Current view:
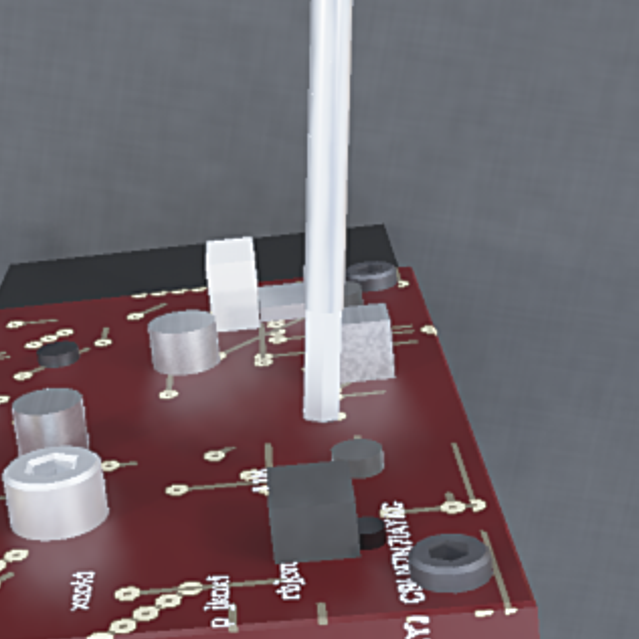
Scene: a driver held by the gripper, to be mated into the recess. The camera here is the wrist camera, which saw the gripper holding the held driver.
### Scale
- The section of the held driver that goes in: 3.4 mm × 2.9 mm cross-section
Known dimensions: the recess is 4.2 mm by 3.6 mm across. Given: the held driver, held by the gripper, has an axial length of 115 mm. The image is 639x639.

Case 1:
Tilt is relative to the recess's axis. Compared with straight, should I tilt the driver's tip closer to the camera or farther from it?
Farther from the camera.

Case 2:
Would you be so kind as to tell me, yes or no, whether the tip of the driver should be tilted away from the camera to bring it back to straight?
Yes

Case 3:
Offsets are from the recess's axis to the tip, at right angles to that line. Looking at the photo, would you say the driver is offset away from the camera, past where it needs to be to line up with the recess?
Yes

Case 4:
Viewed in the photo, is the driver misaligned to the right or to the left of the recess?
Right

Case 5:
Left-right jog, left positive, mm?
23.9 mm

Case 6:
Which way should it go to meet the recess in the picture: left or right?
Left

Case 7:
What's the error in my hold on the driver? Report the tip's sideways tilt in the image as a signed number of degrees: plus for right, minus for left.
-7°
